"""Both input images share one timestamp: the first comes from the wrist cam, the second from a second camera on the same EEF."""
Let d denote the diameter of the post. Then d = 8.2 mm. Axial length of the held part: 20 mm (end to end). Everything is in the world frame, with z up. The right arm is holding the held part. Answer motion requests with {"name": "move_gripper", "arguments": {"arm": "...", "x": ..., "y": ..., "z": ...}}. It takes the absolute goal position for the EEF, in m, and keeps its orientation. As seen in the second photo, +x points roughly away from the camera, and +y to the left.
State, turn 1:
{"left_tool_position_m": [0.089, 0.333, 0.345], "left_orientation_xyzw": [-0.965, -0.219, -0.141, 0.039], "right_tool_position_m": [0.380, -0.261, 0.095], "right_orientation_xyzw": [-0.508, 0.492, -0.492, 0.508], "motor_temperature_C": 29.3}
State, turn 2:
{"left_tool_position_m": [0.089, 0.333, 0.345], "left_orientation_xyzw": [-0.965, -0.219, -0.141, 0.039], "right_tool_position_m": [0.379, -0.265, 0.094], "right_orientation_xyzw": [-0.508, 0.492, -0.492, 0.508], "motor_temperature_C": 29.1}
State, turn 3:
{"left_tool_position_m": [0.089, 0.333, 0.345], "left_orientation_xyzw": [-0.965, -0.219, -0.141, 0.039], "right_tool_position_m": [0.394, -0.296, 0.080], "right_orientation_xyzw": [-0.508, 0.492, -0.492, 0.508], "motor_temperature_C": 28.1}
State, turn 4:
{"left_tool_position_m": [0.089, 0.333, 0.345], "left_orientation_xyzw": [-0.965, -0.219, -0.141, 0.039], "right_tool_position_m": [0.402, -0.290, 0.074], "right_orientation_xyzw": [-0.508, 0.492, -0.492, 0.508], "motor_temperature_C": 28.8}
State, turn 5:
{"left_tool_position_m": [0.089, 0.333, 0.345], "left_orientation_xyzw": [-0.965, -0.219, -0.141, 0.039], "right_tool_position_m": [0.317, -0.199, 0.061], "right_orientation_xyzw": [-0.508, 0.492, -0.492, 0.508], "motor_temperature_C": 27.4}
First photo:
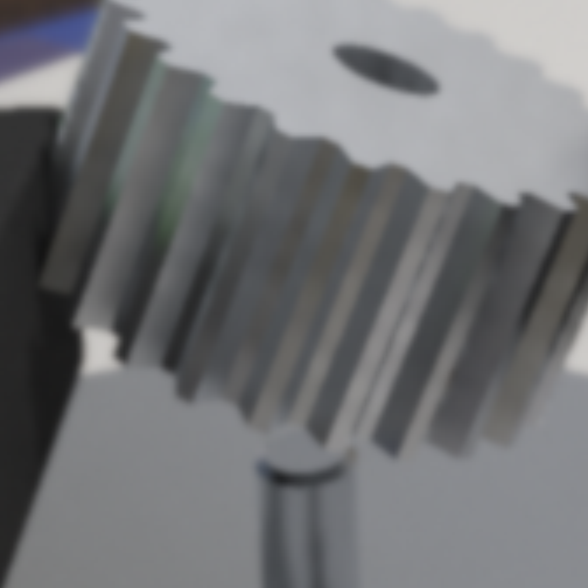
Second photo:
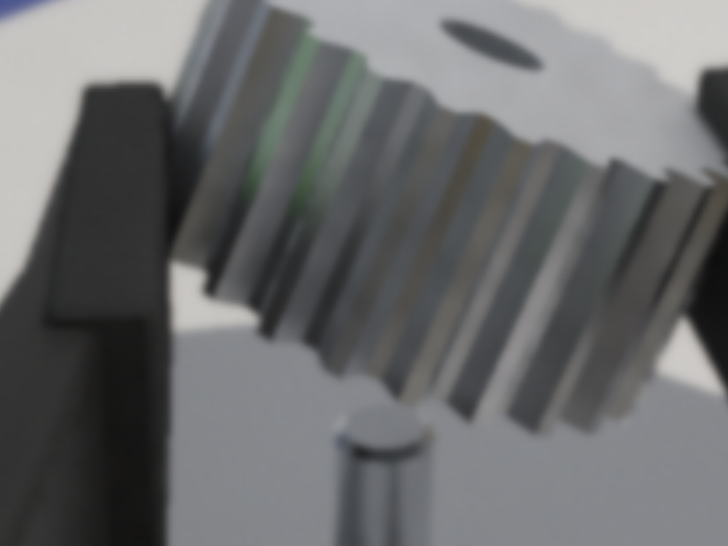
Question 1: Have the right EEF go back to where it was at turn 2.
{"name": "move_gripper", "arguments": {"arm": "right", "x": 0.379, "y": -0.265, "z": 0.094}}

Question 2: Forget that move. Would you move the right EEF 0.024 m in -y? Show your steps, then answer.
Now at [0.317, -0.199, 0.061]
Move by [0.000, -0.024, 0.000]
x: 0.317 + 0.000 = 0.317
y: -0.199 - 0.024 = -0.223
z: 0.061 + 0.000 = 0.061
=> {"name": "move_gripper", "arguments": {"arm": "right", "x": 0.317, "y": -0.223, "z": 0.061}}

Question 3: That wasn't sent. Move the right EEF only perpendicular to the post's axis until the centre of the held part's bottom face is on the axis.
{"name": "move_gripper", "arguments": {"arm": "right", "x": 0.320, "y": -0.199, "z": 0.061}}
